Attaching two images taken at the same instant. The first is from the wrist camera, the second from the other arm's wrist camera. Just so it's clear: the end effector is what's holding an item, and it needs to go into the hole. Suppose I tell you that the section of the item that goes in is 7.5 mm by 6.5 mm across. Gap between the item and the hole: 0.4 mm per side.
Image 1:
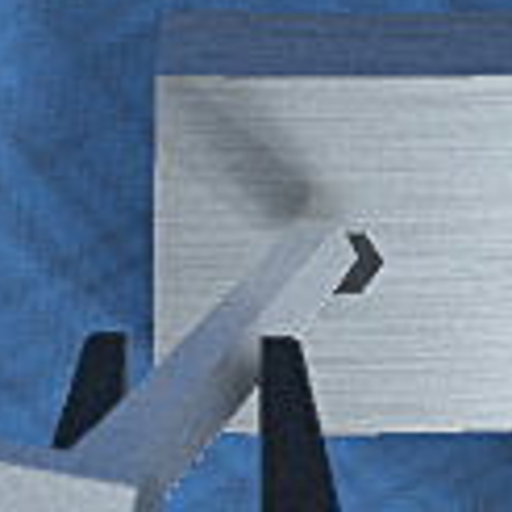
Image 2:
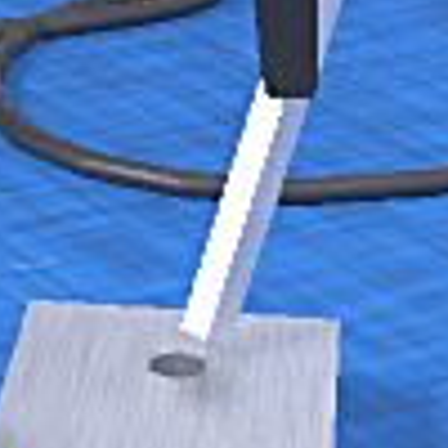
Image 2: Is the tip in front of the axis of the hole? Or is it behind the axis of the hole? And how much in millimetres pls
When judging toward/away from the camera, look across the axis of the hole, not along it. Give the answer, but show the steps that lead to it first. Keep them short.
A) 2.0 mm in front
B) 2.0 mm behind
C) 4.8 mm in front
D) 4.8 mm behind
Image 2: tip at (204,337), hole at (177,365)
Image 1: tip at (318,252), hole at (340,263)
Let g be the gap along the axis, d the offset away from image 2's camera, and s the offset to the right in image 2
s ≈ 3.4 mm
In image 2 it looks 3.7 mm out along the axis: 0.9 g + 0.43 d = 3.7
In image 1 it looks -1.8 mm across the axis (right is positive): -1.0 d + 0.05 s = -1.8
Solving: g = 3.2 mm, d = 2.0 mm
Answer: B
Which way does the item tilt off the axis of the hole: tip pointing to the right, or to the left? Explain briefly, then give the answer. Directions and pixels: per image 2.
Tip at (204,337)
30 mm back along its center line: (277,114)
If it were straight, that would be at (214,117)
The difference has a component of 63.3 px to the right
At about 8.01 px/mm, that's 63.3 / 8.01 = 7.9 mm
Its back end leans asin(7.9 / 30) = 15° that way, so its tip points to the left
Answer: Left
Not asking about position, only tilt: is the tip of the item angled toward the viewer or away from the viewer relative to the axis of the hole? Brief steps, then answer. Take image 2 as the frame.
If it were straight, the item would be seen about 65° from end-on
It's seen about 80° from end-on
Its back end leans 80 - 65 = 15° away from the viewer, so its tip points toward the viewer
Answer: Toward
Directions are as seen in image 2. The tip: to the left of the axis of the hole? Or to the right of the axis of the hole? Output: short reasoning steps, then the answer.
Tip at (204,337), hole at (177,365)
Gap along the axis ≈ 3.2 mm
Pushed straight in, it lands at (203,359)
Its miss has a component of 26.1 px to the right
Scale that way ≈ 7.76 px/mm
Offset = 26.1 / 7.76 = 3.4 mm
Answer: Right
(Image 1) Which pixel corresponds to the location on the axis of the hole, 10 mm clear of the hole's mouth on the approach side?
(345,319)
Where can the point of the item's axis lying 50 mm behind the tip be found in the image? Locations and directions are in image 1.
(153,439)
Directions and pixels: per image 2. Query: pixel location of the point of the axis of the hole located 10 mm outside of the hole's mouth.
(180,294)
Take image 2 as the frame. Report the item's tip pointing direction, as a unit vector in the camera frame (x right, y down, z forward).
[-0.30, 0.93, 0.19]
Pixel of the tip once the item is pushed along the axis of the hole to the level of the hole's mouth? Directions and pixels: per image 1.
(317,235)
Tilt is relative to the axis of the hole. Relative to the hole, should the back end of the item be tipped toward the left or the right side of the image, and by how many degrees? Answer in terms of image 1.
Toward the right side, 14 degrees
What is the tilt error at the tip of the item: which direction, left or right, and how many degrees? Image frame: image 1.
Right, 14°
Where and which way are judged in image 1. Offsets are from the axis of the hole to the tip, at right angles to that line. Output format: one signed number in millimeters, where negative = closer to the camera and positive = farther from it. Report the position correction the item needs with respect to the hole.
3.4
